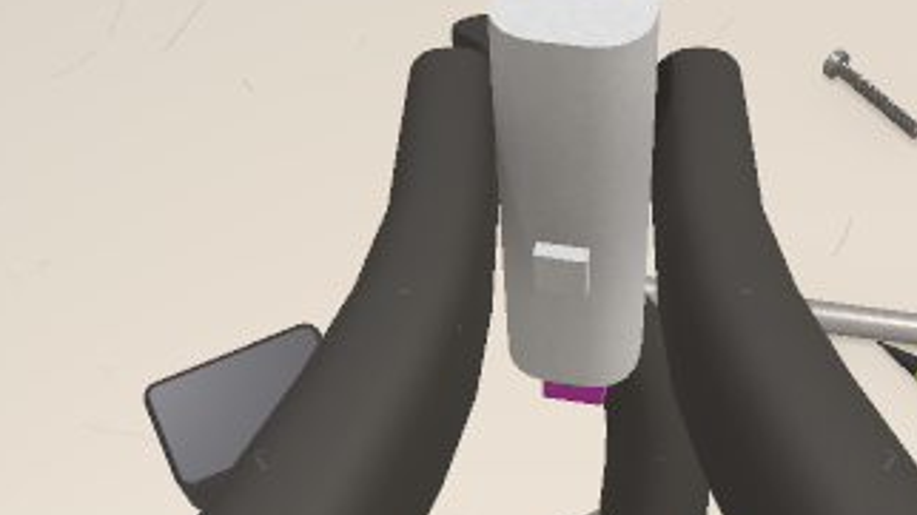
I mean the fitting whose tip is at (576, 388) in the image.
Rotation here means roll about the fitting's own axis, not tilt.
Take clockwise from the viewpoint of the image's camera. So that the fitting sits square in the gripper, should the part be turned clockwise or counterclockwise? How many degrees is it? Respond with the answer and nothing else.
11° counterclockwise
